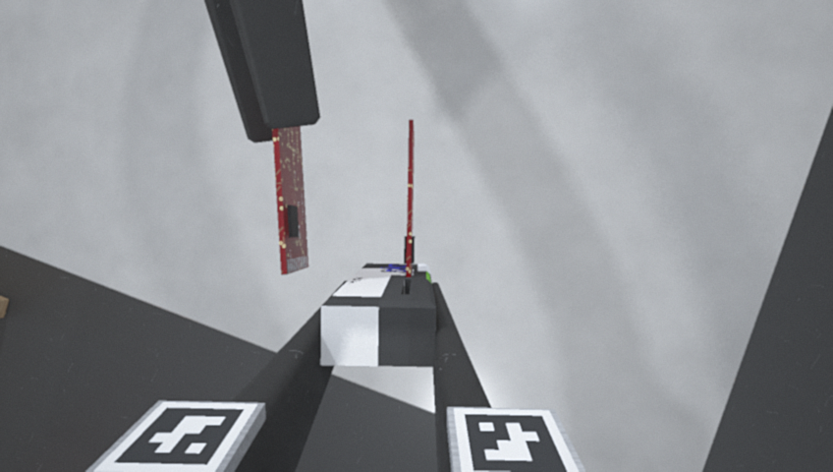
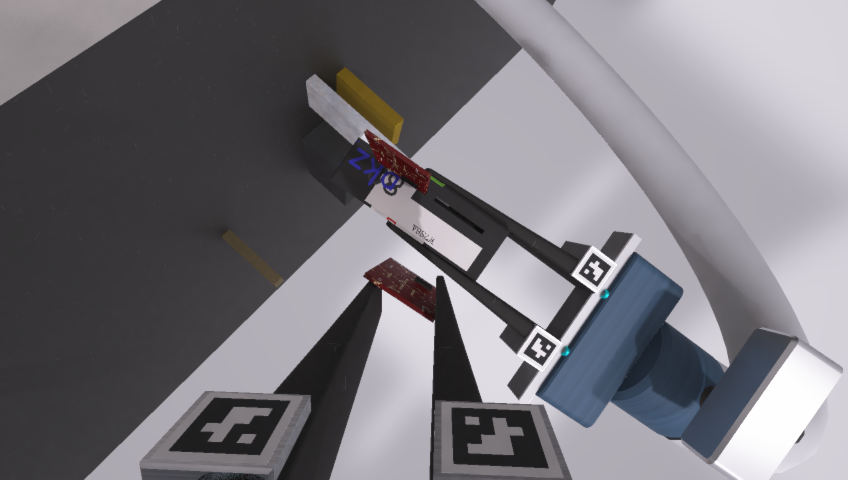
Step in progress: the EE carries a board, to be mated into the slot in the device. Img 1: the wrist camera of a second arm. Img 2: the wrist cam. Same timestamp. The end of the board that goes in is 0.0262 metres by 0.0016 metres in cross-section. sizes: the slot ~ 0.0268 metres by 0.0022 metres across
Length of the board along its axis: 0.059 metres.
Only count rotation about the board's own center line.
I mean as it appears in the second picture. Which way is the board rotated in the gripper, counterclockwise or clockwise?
clockwise
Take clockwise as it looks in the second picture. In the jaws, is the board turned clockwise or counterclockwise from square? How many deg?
clockwise, 32°
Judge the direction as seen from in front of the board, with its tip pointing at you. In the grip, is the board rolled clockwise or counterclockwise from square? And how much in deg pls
counterclockwise, 32°
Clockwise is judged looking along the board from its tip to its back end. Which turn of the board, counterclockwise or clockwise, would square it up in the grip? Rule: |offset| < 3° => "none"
clockwise
